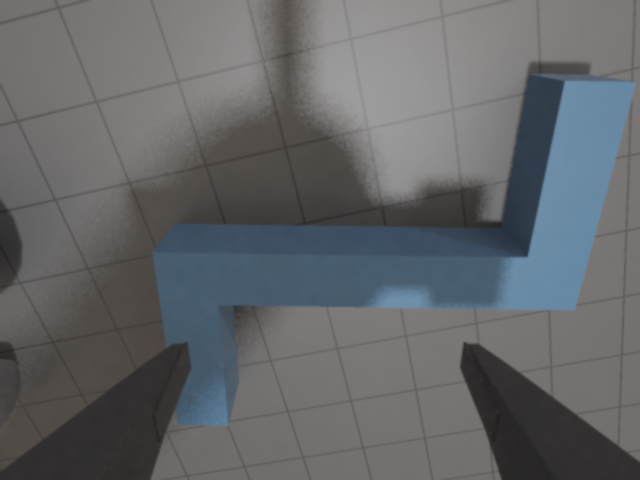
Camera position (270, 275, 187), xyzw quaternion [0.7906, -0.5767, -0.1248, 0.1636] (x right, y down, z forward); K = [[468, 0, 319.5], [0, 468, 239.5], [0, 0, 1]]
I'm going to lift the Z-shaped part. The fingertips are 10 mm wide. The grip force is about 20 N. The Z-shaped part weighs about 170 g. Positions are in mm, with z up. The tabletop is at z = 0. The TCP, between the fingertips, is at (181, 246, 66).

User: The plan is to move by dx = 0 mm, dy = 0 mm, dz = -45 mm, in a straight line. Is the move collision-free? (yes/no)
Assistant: no

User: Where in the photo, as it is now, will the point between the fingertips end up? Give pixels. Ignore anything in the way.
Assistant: (324, 285)

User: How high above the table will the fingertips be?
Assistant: 21 mm
